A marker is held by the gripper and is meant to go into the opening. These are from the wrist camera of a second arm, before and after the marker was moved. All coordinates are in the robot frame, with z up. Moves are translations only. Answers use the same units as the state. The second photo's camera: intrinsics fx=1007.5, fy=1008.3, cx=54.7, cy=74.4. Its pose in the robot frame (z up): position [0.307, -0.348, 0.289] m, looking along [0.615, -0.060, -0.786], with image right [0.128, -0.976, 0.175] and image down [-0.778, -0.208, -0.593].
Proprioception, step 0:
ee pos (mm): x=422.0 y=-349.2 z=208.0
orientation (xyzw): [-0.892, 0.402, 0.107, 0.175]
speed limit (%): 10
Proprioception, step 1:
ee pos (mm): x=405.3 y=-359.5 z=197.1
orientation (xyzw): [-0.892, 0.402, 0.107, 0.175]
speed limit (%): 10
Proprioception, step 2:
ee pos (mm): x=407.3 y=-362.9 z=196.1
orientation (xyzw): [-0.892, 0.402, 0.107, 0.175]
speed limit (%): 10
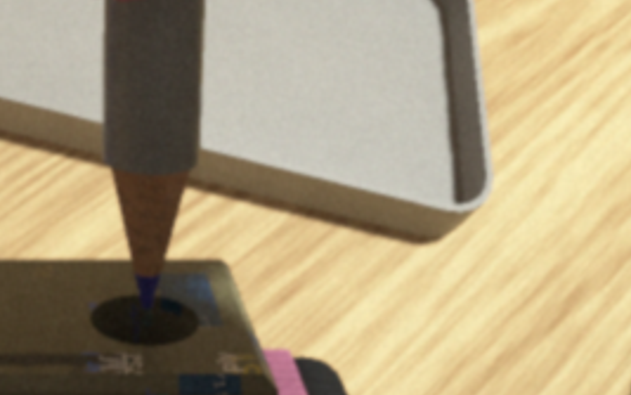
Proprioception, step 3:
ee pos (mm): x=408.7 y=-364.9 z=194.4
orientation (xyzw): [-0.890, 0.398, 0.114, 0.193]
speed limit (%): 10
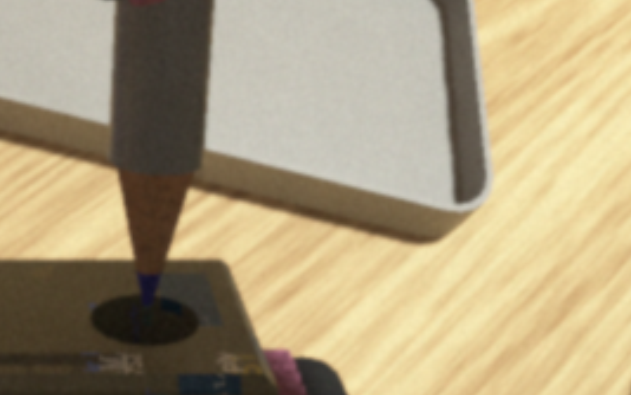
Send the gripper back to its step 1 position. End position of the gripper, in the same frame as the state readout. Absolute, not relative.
x=405.3 y=-359.5 z=197.1
